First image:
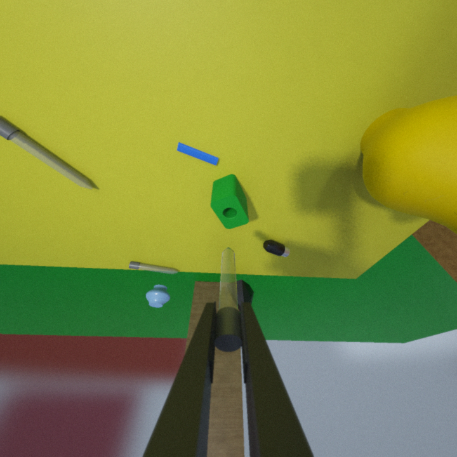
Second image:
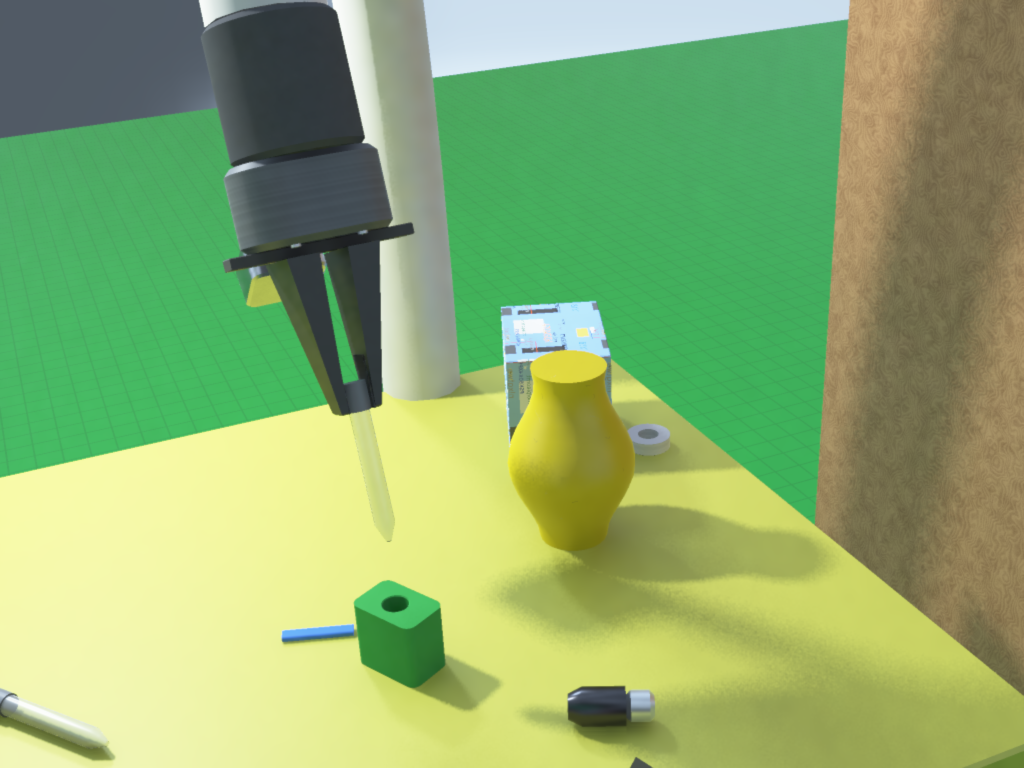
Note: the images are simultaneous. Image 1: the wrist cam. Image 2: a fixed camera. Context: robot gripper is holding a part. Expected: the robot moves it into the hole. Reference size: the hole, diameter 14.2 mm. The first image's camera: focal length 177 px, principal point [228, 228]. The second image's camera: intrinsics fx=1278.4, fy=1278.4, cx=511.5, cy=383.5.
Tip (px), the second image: [389, 541]
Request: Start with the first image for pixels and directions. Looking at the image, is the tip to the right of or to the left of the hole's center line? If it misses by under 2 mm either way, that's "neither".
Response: neither
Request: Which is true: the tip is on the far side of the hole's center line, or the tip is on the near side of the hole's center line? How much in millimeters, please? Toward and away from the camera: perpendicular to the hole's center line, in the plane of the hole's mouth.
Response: Far side, 4 mm
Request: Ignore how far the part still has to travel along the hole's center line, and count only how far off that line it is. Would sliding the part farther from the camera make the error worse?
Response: Yes
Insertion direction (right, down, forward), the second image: [0.05, 0.90, 0.44]
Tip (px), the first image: [228, 248]
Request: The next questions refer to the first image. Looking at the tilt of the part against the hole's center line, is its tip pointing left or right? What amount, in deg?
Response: Left, 0.3 deg
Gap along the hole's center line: 41 mm
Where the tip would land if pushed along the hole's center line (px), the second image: [396, 608]
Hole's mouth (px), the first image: [229, 213]
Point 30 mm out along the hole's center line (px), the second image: [390, 555]
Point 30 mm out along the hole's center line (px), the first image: [229, 235]
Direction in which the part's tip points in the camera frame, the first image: [0.00, -0.42, 0.91]
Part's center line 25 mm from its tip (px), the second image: [378, 493]
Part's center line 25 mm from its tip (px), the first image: [228, 265]
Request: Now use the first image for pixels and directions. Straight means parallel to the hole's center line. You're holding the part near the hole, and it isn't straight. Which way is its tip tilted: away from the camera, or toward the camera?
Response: away
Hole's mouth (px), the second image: [395, 603]
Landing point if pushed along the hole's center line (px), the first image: [228, 216]
